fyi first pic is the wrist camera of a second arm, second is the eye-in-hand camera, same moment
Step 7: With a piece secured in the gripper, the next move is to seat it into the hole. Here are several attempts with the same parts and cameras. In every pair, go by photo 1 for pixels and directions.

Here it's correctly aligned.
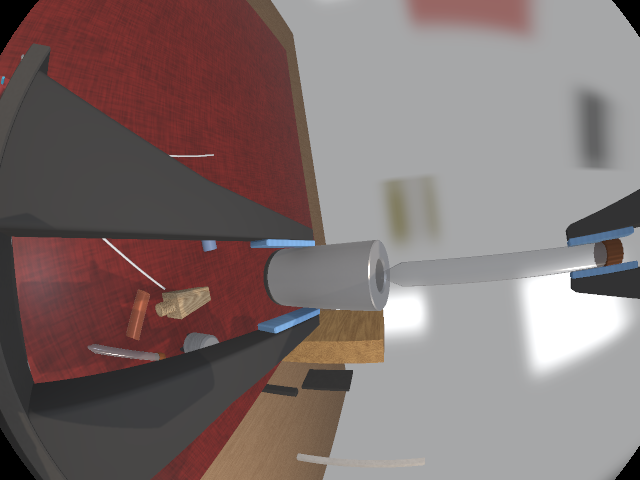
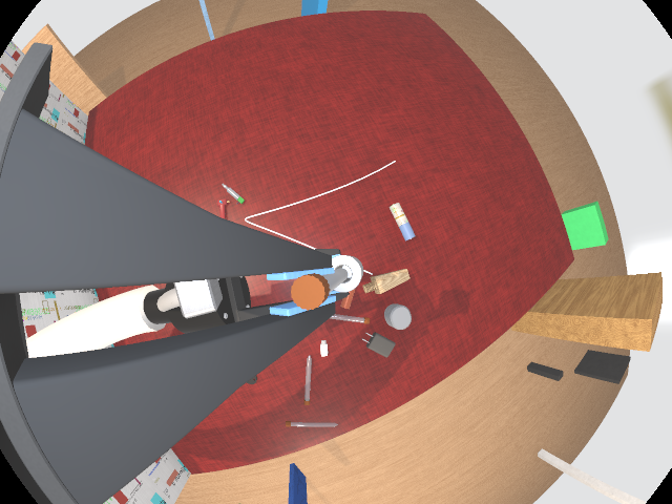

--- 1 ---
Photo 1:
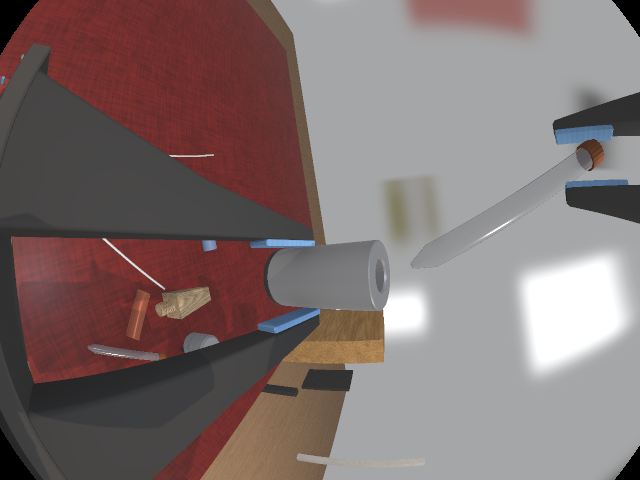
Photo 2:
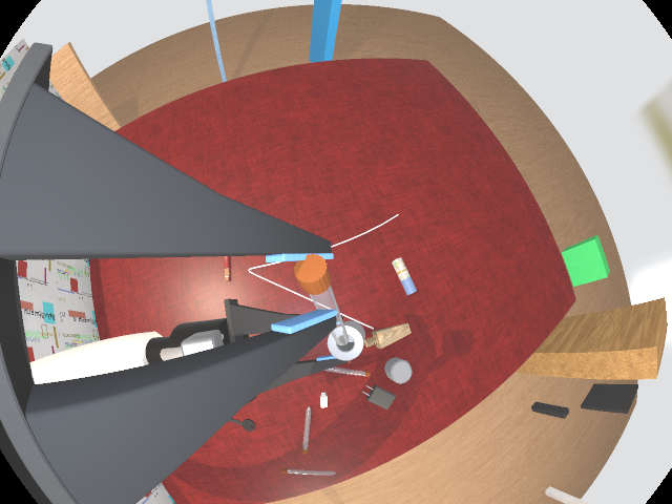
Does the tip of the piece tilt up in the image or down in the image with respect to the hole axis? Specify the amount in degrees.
Down, 22.9°
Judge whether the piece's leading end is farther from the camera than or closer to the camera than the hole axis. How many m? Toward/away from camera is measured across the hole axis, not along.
Farther, 0.0003 m
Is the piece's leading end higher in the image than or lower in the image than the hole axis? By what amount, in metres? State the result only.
Higher, 0.0029 m
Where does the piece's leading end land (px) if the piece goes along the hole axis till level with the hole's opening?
x=381, y=267
